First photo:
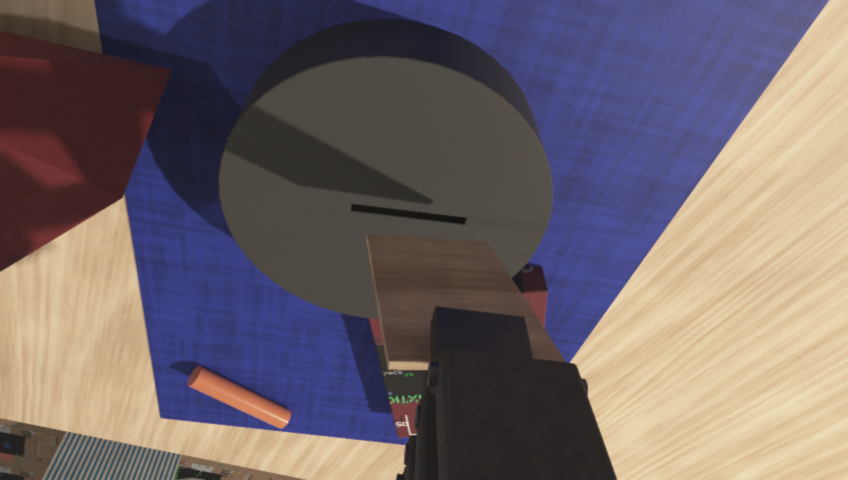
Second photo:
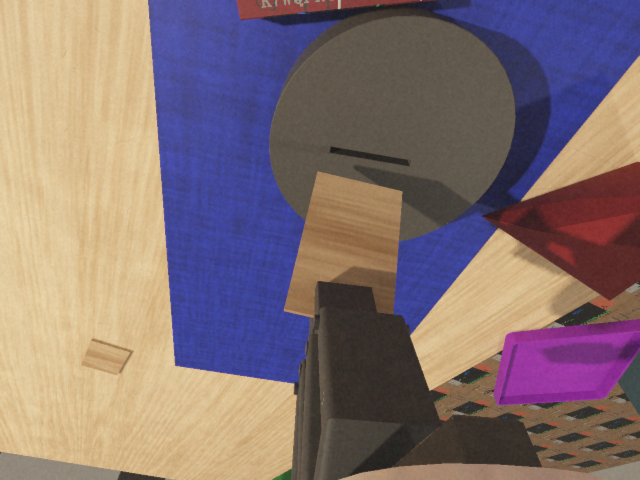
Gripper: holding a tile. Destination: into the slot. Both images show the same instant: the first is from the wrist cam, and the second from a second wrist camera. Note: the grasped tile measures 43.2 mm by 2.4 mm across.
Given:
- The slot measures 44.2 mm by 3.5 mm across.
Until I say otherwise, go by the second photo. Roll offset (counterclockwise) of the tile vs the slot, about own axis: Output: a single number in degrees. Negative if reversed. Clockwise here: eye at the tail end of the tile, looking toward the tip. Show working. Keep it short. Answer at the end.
Across its tip, its midline runs from (317, 172) to (401, 192)
Matched to the slot, that would run from (317, 172) to (401, 192)
So it's rolled about 0°
Answer: 0
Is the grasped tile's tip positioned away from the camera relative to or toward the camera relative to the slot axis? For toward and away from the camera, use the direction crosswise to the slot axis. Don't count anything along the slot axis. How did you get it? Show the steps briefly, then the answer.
The second photo: tip at (359, 182), slot at (371, 156)
The first photo: tip at (428, 241), slot at (408, 214)
Let g be the gap along the axis, d the offset away from the second photo's camera, and s the offset to the right in the second photo
s ≈ -7.9 mm
In the second photo it looks 10.8 mm out along the axis: 0.48 g + 0.88 d + 0.04 s = 10.8
In the first photo it looks 9.1 mm out along the axis: 0.64 g - 0.74 d + 0.22 s = 9.1
Solving: g = 19.3 mm, d = 2.1 mm
Answer: Away
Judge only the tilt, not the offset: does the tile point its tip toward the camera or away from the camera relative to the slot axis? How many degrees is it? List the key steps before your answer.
Tip at (359, 182)
50 mm back along its center line: (345, 272)
If it were straight, that would be at (368, 252)
The difference has a component of 22.4 px away from the camera
At about 1.74 px/mm, that's 22.4 / 1.74 = 12.9 mm
Its tail end leans asin(12.9 / 50) = 15° that way, so its tip points toward the camera
Answer: Toward, 15°
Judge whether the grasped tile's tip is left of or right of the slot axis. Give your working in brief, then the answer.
Tip at (359, 182), slot at (371, 156)
Gap along the axis ≈ 19.4 mm
Pushed straight in, it lands at (357, 163)
Its miss has a component of 15.0 px left
Scale that way ≈ 1.9 px/mm
Offset = 15.0 / 1.9 = 7.9 mm
Answer: Left
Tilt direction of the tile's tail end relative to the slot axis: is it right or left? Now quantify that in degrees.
Left, 13°
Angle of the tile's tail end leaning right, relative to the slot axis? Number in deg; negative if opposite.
-13
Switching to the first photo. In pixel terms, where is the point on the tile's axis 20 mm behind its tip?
(438, 266)
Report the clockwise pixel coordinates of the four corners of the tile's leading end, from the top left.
(367, 234), (487, 241), (486, 247), (366, 240)
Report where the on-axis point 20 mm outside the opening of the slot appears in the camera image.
(408, 250)
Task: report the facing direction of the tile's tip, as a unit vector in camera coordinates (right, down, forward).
[-0.16, -0.41, 0.90]
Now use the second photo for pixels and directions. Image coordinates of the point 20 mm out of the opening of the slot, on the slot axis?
(375, 176)
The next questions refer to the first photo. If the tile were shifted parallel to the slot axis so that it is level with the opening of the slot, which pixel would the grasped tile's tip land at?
(427, 206)
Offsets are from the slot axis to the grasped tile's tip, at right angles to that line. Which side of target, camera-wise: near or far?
Near.
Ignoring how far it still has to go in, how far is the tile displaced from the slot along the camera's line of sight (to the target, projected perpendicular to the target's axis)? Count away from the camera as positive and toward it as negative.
-4.1 mm
